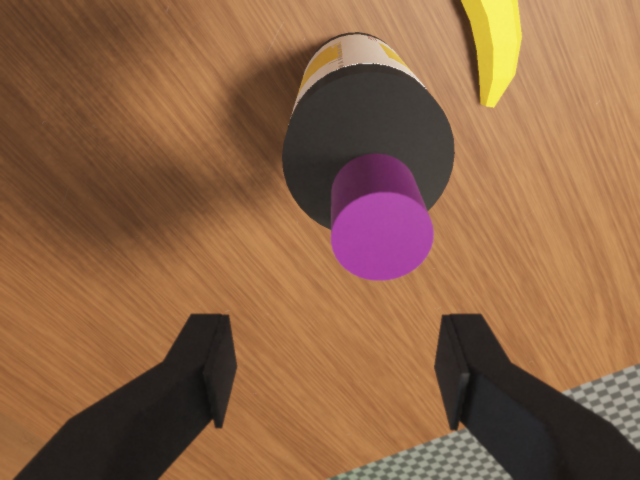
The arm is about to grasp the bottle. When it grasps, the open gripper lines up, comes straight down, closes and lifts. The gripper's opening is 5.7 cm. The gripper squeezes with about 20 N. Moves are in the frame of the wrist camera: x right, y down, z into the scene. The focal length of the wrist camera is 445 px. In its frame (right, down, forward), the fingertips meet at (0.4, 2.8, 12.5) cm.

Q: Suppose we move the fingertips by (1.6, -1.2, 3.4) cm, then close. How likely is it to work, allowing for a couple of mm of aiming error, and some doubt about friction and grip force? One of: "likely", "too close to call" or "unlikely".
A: unlikely

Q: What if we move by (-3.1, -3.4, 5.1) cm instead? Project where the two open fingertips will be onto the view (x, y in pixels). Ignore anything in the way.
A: (179, 225) and (322, 224)

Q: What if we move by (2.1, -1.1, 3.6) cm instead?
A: (311, 288) and (470, 287)

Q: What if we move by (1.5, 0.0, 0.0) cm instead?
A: (287, 340) and (491, 341)
